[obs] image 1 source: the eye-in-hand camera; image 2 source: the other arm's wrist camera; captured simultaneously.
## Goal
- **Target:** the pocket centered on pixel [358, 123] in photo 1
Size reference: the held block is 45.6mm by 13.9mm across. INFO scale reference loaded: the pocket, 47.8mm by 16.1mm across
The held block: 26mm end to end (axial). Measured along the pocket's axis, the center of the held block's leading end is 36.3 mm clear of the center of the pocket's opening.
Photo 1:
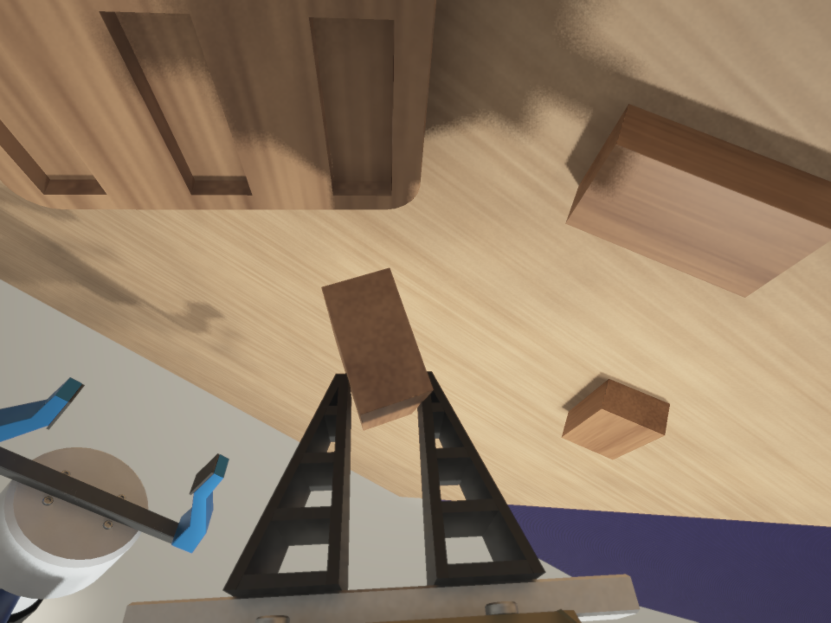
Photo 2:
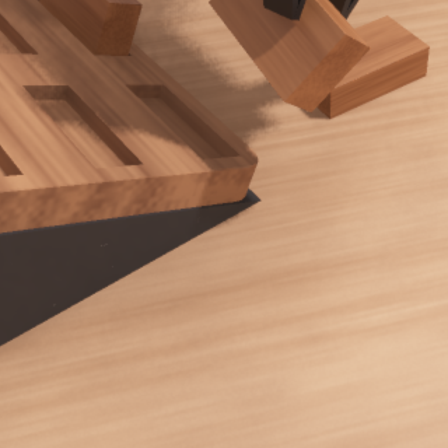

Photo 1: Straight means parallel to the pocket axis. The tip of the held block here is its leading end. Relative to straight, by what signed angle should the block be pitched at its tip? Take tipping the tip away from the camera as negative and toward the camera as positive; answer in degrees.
-11.4°

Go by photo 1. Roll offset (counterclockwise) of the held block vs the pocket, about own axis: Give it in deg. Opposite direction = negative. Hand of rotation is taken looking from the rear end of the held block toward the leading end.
0.0

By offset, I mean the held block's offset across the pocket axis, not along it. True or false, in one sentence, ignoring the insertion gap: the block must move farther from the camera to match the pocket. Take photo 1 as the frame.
False, it must not move farther from the camera.

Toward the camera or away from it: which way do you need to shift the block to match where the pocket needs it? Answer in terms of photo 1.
Toward

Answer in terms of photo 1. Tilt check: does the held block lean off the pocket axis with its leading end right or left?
left

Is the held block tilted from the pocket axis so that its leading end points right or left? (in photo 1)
left
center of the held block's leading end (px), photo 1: (358, 311)
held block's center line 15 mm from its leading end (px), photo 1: (377, 370)
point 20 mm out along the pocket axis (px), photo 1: (357, 187)
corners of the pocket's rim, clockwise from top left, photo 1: (308, 17), (394, 19), (391, 195), (333, 195)
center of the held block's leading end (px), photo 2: (258, 56)
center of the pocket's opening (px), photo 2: (181, 119)
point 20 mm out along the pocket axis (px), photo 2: (198, 65)
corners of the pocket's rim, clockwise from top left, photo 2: (124, 84), (163, 84), (241, 156), (202, 159)
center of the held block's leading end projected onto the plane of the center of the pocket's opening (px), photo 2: (221, 159)
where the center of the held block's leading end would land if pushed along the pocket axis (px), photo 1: (359, 197)

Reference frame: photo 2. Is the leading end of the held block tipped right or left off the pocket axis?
left

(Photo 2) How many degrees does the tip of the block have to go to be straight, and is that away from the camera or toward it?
3.4°, away from the camera

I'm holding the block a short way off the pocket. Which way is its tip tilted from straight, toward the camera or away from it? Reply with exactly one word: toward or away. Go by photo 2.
toward
